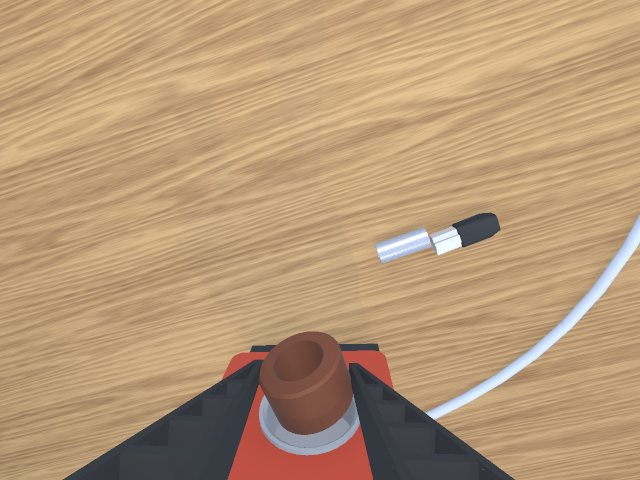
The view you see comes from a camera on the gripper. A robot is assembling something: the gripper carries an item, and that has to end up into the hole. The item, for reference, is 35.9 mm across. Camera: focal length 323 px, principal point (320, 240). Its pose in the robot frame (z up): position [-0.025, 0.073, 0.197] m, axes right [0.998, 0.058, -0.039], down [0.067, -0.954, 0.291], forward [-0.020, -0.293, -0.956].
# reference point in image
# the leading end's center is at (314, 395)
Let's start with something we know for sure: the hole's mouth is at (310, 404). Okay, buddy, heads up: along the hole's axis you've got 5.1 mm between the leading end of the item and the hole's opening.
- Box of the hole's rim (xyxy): [266, 374, 354, 443]
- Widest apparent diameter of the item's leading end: 85 px
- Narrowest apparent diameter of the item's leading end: 63 px
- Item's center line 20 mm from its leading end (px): (299, 361)
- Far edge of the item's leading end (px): (311, 365)
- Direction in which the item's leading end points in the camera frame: [0.30, 0.88, 0.38]
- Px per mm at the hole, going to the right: 2.3
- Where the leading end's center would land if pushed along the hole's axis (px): (314, 404)
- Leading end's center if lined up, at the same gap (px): (310, 395)
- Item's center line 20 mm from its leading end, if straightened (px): (311, 356)
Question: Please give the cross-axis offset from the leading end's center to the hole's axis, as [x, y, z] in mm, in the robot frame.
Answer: [-1.7, -0.2, -0.1]
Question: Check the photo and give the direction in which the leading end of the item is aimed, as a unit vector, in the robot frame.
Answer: [0.35, -0.93, -0.12]
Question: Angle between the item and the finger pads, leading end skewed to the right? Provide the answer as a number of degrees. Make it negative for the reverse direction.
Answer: 20
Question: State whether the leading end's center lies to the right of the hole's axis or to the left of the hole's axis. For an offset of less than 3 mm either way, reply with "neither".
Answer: neither
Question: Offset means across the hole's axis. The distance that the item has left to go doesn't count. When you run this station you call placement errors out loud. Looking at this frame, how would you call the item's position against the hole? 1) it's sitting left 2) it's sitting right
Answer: 2
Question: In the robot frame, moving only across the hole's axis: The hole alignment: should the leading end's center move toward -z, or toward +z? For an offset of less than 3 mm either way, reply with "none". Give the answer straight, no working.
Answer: none
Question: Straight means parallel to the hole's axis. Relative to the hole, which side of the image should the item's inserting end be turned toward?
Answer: Left
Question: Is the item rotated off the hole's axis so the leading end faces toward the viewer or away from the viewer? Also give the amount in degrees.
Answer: Away, 5 degrees
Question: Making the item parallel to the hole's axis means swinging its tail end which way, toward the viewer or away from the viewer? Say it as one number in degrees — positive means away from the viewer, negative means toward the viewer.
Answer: 5
